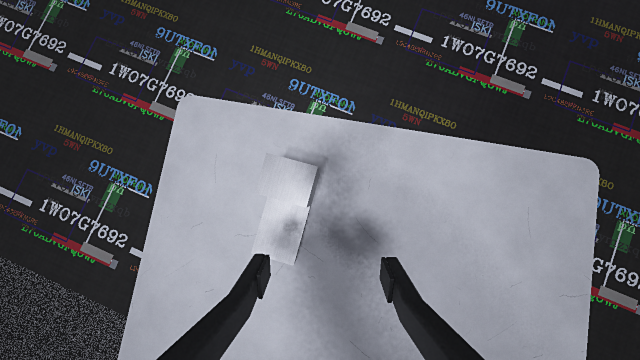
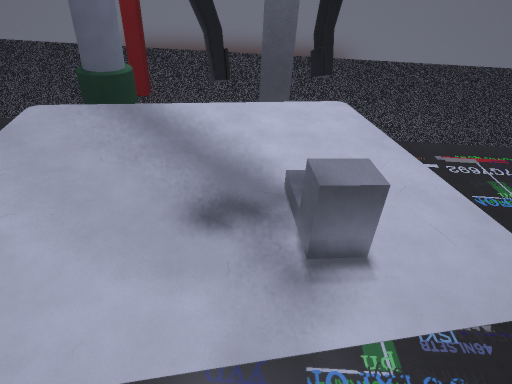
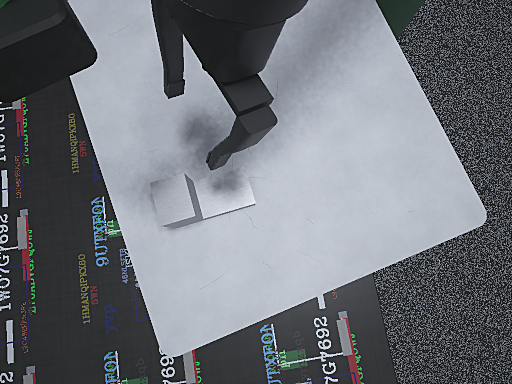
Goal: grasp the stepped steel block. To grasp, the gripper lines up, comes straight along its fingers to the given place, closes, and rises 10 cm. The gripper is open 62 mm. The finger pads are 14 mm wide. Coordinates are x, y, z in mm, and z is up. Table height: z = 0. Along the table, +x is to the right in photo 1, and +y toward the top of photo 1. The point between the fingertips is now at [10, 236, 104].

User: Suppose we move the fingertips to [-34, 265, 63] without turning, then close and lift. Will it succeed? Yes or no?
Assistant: No

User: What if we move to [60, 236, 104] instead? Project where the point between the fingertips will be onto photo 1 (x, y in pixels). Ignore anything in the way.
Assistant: [414, 266]

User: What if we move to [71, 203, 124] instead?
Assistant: [459, 356]

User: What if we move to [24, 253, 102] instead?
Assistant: [348, 235]

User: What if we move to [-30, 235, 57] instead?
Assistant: [274, 247]

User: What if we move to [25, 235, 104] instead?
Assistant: [350, 268]

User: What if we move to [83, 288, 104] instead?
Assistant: [450, 174]

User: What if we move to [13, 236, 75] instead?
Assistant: [328, 253]
